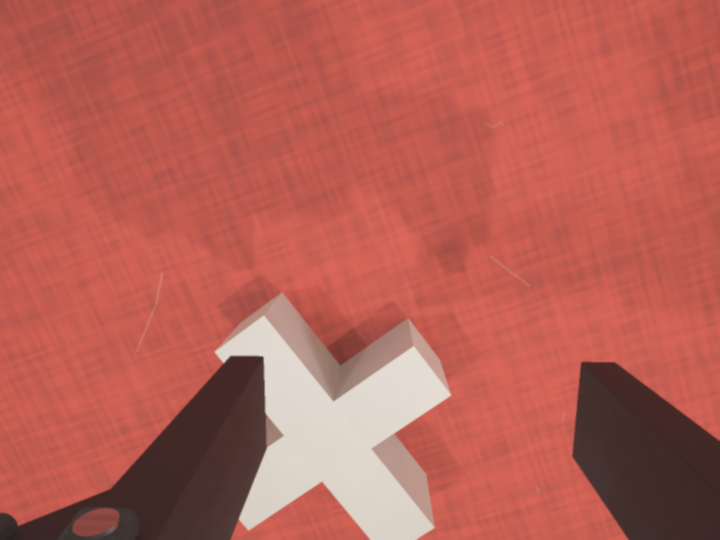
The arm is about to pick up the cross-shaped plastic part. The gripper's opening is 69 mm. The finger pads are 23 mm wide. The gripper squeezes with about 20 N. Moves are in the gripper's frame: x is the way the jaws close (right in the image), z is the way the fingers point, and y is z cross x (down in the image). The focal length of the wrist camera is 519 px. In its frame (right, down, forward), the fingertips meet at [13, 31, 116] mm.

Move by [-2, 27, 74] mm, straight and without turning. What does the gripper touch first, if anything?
The cross-shaped plastic part

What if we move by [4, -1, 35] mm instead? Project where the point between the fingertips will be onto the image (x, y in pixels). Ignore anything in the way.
[423, 348]

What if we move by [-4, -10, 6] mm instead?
[401, 353]

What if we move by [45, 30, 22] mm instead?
[575, 475]
